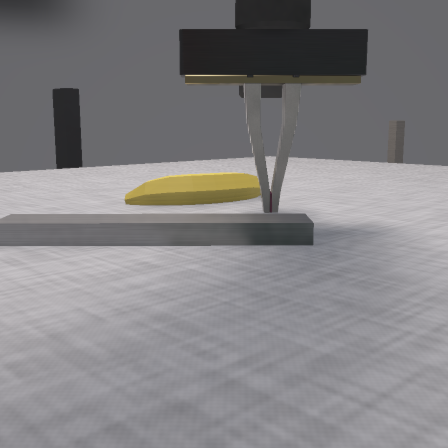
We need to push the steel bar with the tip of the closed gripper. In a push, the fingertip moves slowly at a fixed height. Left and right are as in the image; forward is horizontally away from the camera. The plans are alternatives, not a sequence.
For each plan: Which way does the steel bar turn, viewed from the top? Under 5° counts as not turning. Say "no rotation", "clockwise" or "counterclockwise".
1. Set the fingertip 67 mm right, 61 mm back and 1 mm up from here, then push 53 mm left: no rotation
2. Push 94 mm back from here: clockwise
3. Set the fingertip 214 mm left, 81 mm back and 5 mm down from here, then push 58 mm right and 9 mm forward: no rotation
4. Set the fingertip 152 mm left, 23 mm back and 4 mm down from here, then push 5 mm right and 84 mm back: counterclockwise
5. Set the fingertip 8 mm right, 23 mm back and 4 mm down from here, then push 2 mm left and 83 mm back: clockwise
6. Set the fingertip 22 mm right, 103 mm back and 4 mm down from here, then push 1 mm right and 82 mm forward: counterclockwise
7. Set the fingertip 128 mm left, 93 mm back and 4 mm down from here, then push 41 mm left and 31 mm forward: clockwise
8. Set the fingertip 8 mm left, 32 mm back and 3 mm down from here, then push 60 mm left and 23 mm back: clockwise
